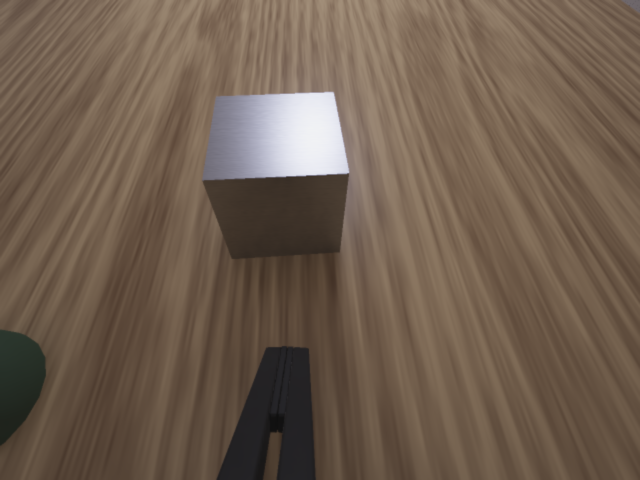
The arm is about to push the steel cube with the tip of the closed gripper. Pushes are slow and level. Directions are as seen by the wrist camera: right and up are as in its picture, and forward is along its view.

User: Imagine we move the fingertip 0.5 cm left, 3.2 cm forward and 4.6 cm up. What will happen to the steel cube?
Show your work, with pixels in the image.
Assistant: The push goes from (287, 353) to (284, 227).
In the image, it goes mostly up.
The center of mass is at (281, 178). Projected to the push's height, it's at (283, 196).
The push's line passes through the center of mass.
Pushing up, through the center of mass, slides it with almost no turn.
Answer: It slides along with almost no turn.
